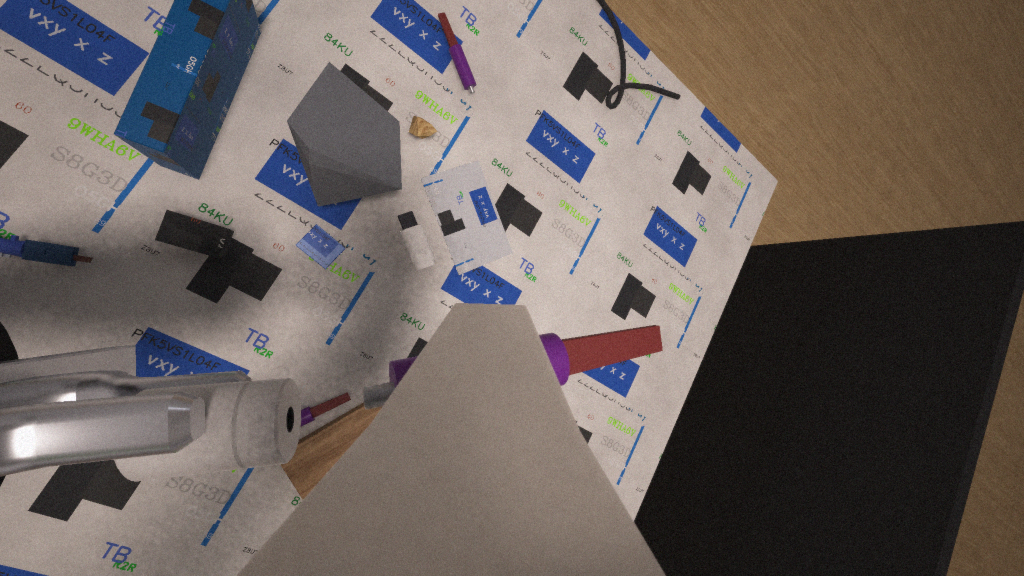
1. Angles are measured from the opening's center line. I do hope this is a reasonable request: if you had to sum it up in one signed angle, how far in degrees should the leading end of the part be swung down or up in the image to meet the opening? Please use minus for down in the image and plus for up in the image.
+7°

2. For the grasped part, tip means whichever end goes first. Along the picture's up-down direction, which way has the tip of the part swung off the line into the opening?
Downward

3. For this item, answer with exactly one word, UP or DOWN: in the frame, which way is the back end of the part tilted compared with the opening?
UP

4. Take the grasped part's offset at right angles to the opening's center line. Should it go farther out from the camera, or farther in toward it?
Farther out from the camera, 10.7 mm.

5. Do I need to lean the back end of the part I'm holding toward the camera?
Yes.

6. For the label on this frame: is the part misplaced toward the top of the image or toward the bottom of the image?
Top

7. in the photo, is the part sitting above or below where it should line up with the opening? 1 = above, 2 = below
1
